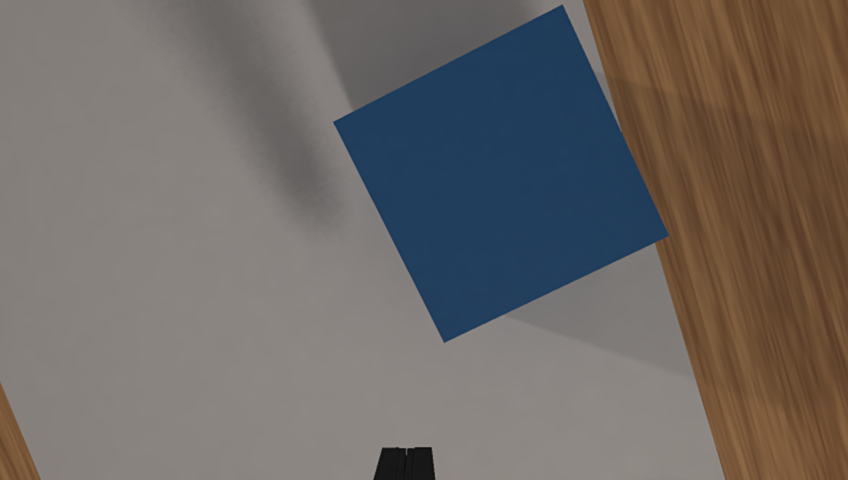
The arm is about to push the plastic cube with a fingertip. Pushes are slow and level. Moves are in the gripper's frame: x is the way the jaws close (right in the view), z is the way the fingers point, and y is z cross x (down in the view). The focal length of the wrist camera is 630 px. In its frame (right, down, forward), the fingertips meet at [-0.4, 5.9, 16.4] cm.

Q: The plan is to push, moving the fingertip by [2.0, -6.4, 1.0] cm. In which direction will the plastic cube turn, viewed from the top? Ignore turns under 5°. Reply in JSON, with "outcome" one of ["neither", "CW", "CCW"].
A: {"outcome": "neither"}

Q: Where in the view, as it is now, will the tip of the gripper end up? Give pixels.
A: [482, 218]

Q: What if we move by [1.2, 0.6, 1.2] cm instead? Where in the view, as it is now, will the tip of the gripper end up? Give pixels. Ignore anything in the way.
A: [453, 460]

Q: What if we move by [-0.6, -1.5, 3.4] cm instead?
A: [392, 355]

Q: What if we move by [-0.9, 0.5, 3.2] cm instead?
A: [382, 419]

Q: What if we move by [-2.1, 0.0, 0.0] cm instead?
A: [328, 467]

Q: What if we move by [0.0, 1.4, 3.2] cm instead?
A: [415, 444]
